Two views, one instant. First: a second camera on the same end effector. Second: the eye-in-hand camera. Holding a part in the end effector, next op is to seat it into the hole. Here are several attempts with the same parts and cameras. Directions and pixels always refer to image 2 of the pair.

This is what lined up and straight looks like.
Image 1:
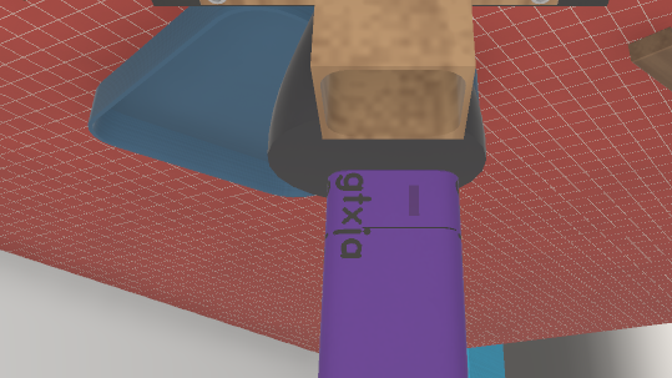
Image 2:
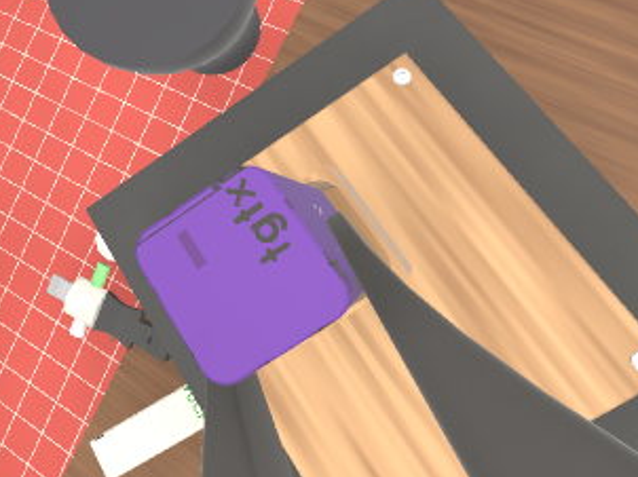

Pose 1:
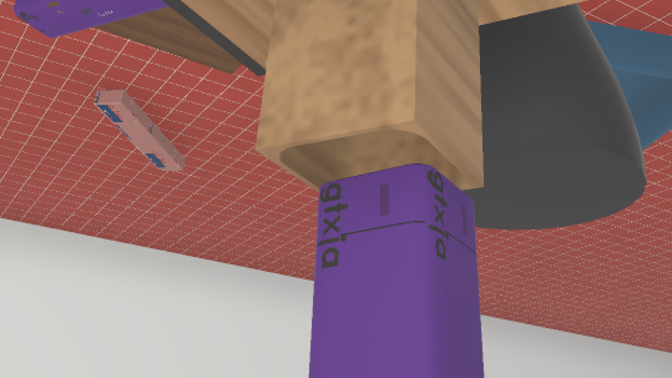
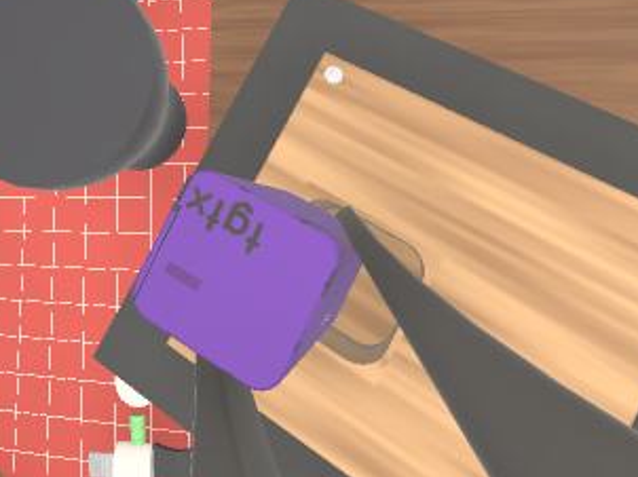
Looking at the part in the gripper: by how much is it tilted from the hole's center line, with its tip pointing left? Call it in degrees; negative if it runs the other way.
-1

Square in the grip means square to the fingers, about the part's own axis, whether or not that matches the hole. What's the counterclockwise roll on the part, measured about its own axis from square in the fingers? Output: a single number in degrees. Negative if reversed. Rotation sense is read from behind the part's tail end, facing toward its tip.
28

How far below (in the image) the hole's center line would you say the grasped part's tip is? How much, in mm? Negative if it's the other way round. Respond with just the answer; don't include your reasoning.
-4.5

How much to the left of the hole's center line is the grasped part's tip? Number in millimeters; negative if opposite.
7.9
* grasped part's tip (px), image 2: [300, 257]
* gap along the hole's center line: 1.6 mm

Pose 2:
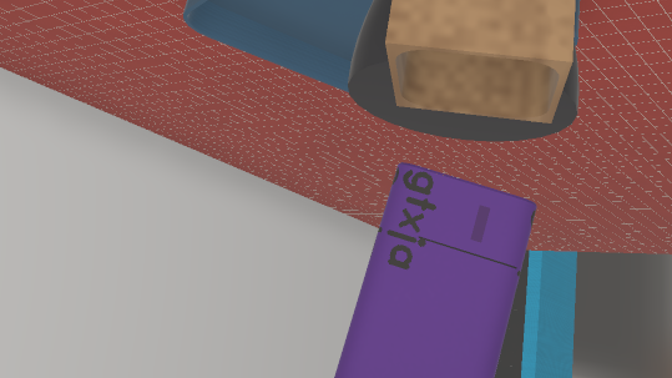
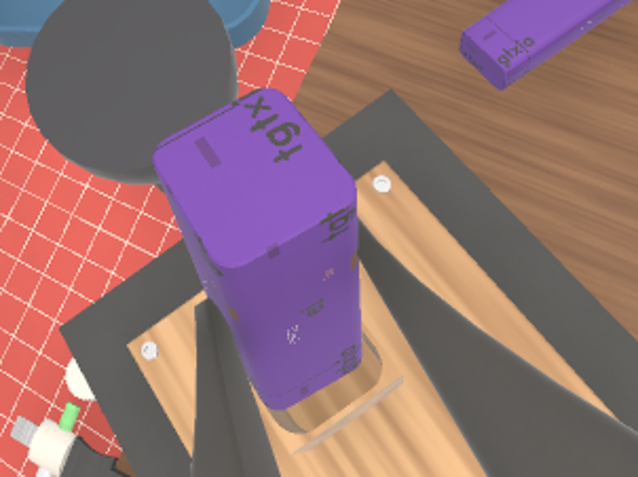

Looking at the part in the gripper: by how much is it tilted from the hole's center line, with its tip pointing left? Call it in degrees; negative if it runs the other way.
4

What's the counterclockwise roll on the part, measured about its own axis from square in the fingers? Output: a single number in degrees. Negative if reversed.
3

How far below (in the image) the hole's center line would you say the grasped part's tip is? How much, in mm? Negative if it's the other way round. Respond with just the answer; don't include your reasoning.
-1.2

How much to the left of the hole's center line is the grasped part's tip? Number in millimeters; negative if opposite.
0.9
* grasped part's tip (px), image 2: [287, 337]
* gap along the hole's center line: 18.1 mm
